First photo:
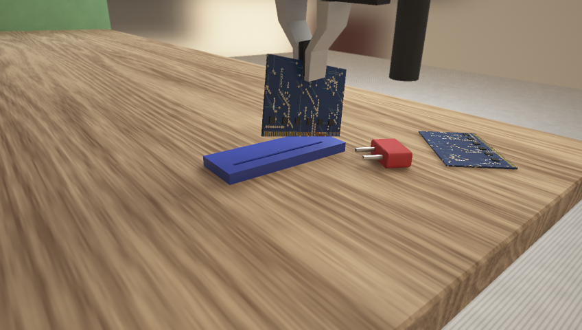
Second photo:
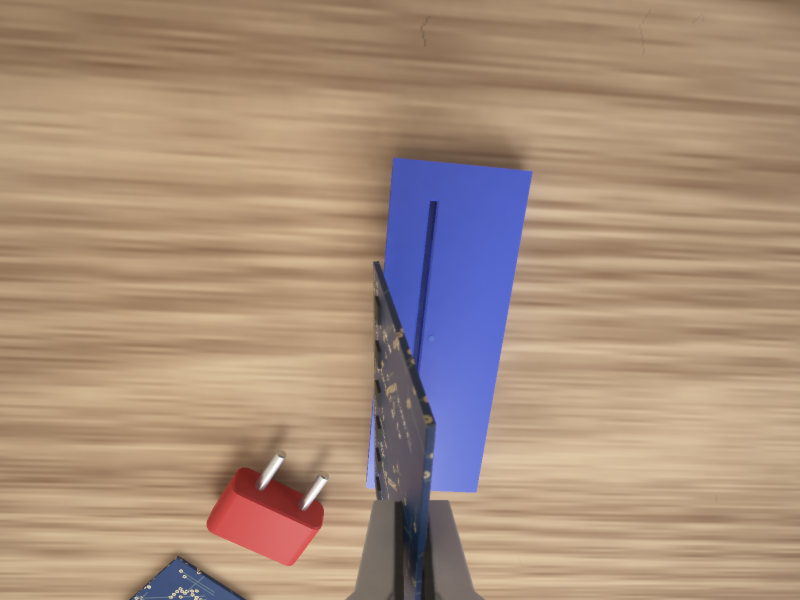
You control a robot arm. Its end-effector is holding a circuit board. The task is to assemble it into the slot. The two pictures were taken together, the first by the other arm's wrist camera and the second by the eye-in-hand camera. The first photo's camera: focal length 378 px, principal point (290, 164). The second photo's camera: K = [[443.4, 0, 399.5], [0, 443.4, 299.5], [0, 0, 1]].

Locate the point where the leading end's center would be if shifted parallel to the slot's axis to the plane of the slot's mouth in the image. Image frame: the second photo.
(376, 370)
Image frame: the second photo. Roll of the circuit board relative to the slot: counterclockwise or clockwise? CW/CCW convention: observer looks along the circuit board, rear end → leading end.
counterclockwise
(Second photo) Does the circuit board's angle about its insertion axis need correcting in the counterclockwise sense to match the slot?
No.
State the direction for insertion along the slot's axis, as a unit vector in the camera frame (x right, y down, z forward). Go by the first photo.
[-0.03, 0.92, 0.40]
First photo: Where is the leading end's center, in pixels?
(304, 136)
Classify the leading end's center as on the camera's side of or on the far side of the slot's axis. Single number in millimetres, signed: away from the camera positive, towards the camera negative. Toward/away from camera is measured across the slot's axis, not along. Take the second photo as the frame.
+11.0
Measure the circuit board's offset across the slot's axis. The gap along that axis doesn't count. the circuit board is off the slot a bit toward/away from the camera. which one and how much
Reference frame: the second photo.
away, 11.0 mm
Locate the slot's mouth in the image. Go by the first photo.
(281, 152)
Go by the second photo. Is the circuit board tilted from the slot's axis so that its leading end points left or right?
left
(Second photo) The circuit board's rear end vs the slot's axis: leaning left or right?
right
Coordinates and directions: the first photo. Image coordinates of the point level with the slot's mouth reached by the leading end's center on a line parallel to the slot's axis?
(303, 153)
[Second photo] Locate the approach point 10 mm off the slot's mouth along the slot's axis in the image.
(421, 348)
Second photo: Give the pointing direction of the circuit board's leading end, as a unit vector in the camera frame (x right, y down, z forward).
[-0.19, -0.49, 0.85]
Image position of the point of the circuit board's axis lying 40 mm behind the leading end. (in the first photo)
(308, 88)
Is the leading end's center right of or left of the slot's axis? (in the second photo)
left
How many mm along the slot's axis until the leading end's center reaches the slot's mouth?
15.8 mm
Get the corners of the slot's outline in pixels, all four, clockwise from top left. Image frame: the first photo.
(235, 163), (319, 141), (321, 142), (236, 164)
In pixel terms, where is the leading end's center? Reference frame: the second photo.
(376, 392)
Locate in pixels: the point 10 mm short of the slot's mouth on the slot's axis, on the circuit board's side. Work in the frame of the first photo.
(281, 141)
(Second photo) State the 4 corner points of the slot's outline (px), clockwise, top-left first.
(429, 206), (436, 206), (409, 447), (403, 447)
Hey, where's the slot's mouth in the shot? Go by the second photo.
(418, 337)
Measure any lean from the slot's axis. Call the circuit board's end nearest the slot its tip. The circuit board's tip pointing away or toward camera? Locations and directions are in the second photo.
toward
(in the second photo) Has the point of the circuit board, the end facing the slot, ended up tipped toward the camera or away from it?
Toward the camera
